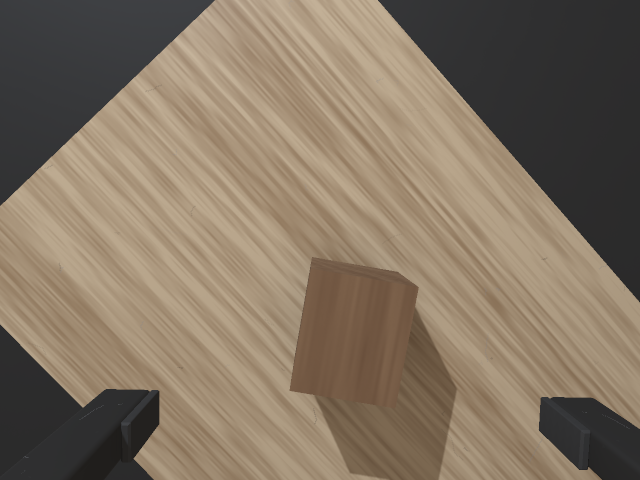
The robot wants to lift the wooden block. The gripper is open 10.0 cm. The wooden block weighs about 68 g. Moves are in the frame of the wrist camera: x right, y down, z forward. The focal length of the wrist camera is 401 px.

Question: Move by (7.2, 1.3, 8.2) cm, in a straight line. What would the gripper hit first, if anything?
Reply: The wooden block

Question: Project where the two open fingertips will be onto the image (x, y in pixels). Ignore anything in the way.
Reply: (384, 362) and (597, 366)

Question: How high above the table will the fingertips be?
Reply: 3.1 cm

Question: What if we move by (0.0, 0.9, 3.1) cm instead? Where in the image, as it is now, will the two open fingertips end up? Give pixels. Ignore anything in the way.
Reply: (197, 393) and (490, 399)

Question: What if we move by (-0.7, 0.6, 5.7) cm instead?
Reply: (197, 363) and (444, 368)

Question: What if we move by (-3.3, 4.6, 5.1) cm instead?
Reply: (128, 469) and (384, 473)

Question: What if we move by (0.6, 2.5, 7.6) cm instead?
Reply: (240, 391) and (461, 395)

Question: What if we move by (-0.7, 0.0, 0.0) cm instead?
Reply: (134, 406) and (512, 413)

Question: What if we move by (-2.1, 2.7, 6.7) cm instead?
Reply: (173, 405) and (405, 409)

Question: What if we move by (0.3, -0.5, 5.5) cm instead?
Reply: (222, 335) and (471, 340)
